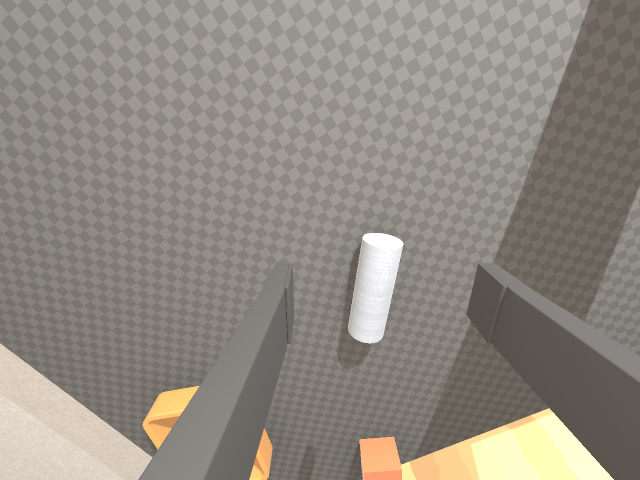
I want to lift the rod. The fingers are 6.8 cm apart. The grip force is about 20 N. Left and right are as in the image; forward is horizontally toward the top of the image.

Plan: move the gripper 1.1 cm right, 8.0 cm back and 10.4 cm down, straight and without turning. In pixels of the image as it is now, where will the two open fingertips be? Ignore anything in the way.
(320, 305) and (404, 305)

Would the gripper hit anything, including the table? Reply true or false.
false
